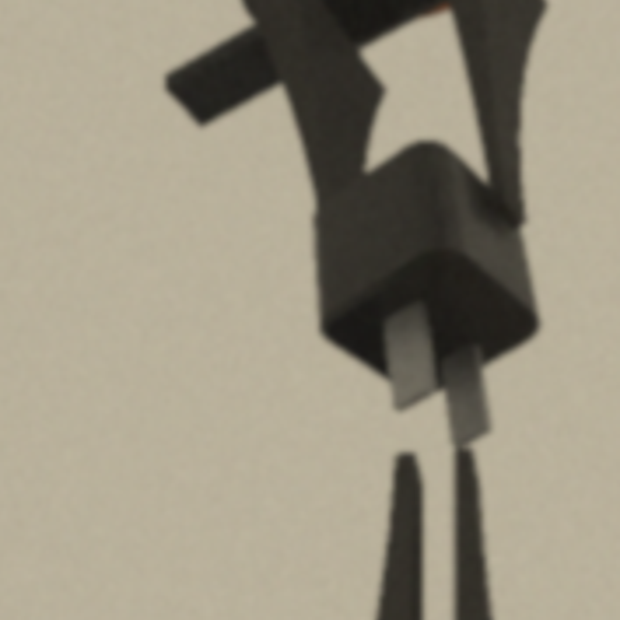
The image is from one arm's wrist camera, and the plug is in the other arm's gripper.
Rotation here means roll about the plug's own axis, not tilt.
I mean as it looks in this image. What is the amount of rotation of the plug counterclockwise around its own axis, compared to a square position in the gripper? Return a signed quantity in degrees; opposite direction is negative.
8
